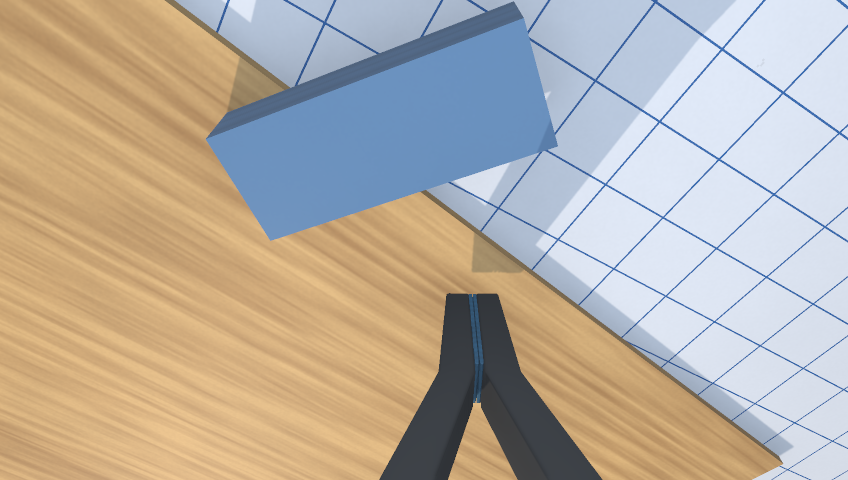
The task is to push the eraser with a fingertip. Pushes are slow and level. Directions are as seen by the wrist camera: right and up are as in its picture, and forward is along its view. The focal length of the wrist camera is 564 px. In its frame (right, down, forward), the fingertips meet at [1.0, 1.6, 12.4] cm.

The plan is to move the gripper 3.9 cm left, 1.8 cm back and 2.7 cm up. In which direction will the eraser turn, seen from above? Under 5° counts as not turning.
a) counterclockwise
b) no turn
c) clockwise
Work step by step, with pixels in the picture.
The push goes from [471, 313] to [271, 180].
In the picture, it goes mostly left.
The center of mass is at [384, 128].
The push's line passes below the center of mass.
Pushing left, below the center of mass, turns it clockwise.
Answer: c

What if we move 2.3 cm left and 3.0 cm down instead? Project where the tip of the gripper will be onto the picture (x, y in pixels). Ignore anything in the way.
[366, 449]
